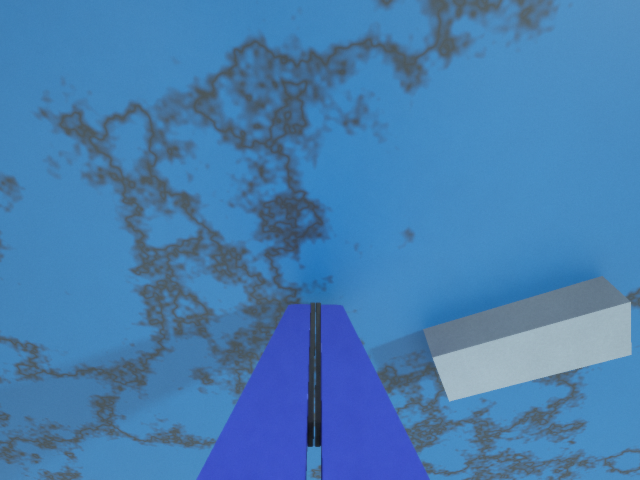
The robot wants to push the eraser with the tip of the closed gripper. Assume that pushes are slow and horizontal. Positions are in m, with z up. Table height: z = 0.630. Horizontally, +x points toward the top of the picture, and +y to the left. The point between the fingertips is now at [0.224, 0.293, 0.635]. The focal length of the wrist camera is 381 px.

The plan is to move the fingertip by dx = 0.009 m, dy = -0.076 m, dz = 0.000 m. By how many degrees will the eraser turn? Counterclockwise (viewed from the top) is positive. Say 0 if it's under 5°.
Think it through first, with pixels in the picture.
The push goes from [315, 314] to [604, 288].
In the picture, it goes mostly right.
The center of mass is at [522, 341].
The push's line passes above the center of mass.
Pushing right, above the center of mass, turns it clockwise.
Answer: -9

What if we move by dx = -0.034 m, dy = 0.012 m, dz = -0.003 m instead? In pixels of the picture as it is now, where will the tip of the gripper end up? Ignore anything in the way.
[280, 388]

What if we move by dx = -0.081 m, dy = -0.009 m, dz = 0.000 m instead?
[340, 475]

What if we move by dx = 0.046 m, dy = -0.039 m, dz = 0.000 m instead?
[494, 149]
